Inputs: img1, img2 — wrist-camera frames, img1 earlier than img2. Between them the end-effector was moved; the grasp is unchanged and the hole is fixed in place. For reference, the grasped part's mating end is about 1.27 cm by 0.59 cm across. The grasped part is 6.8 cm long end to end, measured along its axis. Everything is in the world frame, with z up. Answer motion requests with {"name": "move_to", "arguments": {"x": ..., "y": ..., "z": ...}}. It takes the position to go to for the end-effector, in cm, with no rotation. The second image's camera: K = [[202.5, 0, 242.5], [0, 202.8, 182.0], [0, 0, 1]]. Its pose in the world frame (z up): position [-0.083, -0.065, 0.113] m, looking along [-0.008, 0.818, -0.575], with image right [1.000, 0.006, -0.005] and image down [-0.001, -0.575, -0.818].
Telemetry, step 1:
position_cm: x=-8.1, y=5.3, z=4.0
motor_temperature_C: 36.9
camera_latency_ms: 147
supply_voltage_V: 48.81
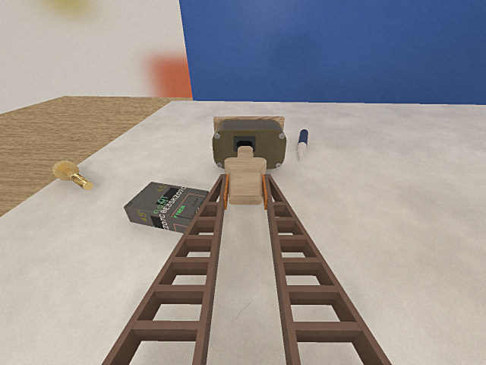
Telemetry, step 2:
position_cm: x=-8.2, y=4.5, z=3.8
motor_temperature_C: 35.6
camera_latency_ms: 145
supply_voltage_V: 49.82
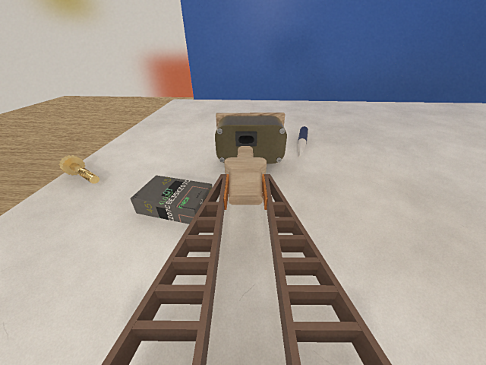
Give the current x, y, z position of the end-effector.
x=-8.2, y=4.5, z=3.8
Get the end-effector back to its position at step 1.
{"name": "move_to", "arguments": {"x": -8.1, "y": 5.3, "z": 4.0}}
